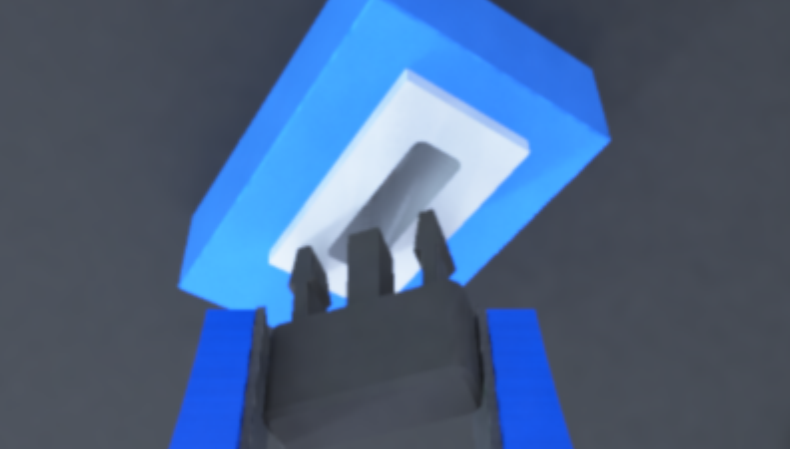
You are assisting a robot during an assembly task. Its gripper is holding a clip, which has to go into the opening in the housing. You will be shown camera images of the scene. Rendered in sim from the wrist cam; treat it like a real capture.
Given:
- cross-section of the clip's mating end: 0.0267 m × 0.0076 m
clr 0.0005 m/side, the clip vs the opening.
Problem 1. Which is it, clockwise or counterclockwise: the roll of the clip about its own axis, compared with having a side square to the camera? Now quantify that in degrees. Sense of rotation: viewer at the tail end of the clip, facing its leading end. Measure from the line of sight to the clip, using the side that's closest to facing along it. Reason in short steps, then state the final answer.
Across its leading end, its midline runs from (304, 264) to (440, 225)
Square to the camera, that would run from (298, 245) to (443, 245)
So it's rolled about 21° counterclockwise
So: counterclockwise, 21 degrees
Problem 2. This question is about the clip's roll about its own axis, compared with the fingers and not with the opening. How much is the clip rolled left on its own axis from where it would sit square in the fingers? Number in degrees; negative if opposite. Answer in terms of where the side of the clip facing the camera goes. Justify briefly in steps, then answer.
Across its leading end, its midline runs from (304, 264) to (440, 225)
Square in the fingers, that would run from (298, 245) to (443, 245)
So it's rolled about 21° left
So: +21
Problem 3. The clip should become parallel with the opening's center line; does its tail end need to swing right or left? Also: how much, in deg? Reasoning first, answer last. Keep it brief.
Leading end at (371, 245)
30 mm back along its center line: (371, 383)
If it were straight, that would be at (369, 386)
The difference has a component of 1.6 px right
At about 6.94 px/mm, that's 1.6 / 6.94 = 0.2 mm
Its tail end leans asin(0.2 / 30) = 0° that way
So: 0 degrees
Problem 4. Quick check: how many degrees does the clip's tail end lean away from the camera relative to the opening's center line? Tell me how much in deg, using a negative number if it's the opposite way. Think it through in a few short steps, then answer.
If it were straight, the clip would be seen about 42° from end-on
It's seen about 41° from end-on
Its tail end leans 42 - 41 = 1° towards the camera, so its leading end points away from the camera
So: -1
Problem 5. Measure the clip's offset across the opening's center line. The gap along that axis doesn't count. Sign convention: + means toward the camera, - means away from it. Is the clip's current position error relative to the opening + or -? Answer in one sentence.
The error is -.
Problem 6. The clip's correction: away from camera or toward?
Toward the camera.
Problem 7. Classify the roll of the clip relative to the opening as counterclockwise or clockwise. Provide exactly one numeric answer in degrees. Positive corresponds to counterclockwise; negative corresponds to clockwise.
-37
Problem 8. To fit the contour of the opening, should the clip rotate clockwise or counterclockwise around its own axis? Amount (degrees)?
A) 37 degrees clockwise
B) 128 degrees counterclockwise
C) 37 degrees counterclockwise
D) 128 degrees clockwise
C
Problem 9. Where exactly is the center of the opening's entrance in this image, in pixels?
(391, 211)
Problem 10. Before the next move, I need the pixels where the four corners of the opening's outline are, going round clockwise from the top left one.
(418, 137), (465, 163), (367, 274), (324, 254)
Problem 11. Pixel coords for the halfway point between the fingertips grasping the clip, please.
(371, 339)
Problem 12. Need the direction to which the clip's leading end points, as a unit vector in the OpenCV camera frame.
[0.00, -0.76, 0.65]
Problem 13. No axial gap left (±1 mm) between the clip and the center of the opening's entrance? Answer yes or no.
yes
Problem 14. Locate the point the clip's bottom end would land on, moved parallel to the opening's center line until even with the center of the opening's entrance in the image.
(371, 243)
